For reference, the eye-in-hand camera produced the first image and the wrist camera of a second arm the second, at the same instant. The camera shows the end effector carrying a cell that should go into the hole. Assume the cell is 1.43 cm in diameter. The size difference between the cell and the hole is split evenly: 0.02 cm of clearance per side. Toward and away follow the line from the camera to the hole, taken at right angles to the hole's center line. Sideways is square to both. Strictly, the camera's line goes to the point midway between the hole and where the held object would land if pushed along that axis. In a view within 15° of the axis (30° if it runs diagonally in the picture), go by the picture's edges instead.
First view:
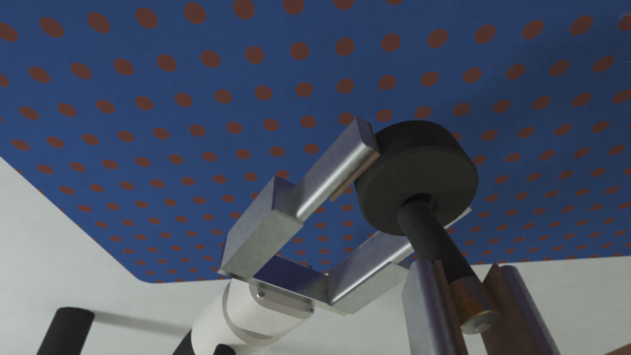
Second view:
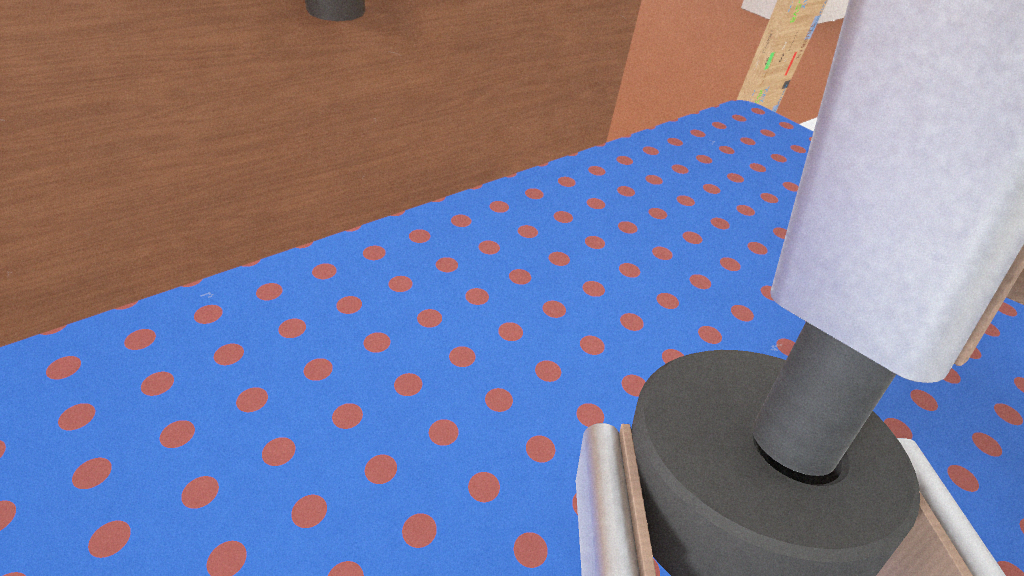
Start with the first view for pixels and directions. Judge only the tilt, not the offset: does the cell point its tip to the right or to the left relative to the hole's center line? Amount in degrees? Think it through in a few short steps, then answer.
Tip at (412, 212)
50 mm back along its center line: (481, 324)
If it were straight, that would be at (459, 326)
The difference has a component of 21.3 px to the right
At about 3.38 px/mm, that's 21.3 / 3.38 = 6.3 mm
Its rear end leans asin(6.3 / 50) = 7° that way, so its tip points to the left
=> 7° left
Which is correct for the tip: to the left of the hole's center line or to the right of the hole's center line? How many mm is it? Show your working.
Tip at (412, 212), hole at (419, 207)
Gap along the axis ≈ 3.0 mm
Pushed straight in, it lands at (410, 207)
Its miss has a component of 8.4 px to the left
Scale that way ≈ 2.39 px/mm
Offset = 8.4 / 2.39 = 3.5 mm
=> 3.5 mm left
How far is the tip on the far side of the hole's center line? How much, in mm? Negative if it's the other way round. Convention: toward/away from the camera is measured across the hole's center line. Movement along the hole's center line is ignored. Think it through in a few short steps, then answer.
The first view: tip at (412, 212), hole at (419, 207)
The second view: tip at (792, 445), hole at (799, 447)
Let g be the gap along the axis, d the offset away from the first view's camera, and s the offset to the right in the first view
s ≈ -3.5 mm
In the first view it looks 1.0 mm out along the axis: 0.73 g + 0.68 d + 0.01 s = 1.0
In the second view it looks -1.2 mm across the axis (right is positive): 0.99 d - 0.16 s = -1.2
Solving: g = 3.1 mm, d = -1.8 mm
=> -1.8
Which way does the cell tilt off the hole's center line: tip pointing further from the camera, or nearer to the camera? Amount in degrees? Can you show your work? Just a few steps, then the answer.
Tip at (412, 212)
50 mm back along its center line: (481, 324)
If it were straight, that would be at (459, 326)
The difference has a component of 6.0 px further from the camera
At about 1.53 px/mm, that's 6.0 / 1.53 = 3.9 mm
Its rear end leans asin(3.9 / 50) = 4° that way, so its tip points nearer to the camera
=> 4° nearer
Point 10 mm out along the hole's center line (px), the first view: (426, 224)
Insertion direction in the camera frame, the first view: [-0.06, -0.62, 0.78]
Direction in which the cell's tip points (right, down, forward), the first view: [-0.20, -0.62, 0.76]
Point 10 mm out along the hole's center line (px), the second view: (818, 409)
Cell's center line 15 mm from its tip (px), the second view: (830, 380)
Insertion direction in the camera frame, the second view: [-0.03, 0.83, 0.56]
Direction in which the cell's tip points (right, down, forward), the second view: [-0.16, 0.85, 0.50]
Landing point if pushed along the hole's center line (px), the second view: (786, 456)
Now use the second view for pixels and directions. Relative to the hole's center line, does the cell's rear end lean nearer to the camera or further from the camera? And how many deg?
8° further
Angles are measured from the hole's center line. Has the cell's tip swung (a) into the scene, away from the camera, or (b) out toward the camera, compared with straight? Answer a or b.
b
